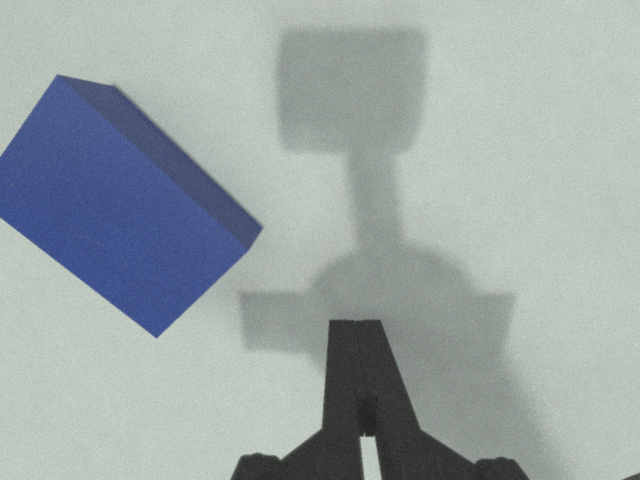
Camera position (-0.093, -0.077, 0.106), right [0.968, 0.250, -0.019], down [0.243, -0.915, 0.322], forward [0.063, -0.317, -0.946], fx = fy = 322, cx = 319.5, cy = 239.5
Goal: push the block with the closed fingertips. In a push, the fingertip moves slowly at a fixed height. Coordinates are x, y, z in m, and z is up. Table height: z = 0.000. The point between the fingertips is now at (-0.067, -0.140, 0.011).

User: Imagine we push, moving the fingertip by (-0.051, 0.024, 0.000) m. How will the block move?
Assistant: It slides, and turns counterclockwise by about 10° (seen from above).

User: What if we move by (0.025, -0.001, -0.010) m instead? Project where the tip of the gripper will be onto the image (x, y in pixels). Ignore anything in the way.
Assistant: (415, 336)

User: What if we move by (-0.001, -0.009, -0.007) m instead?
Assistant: (344, 344)
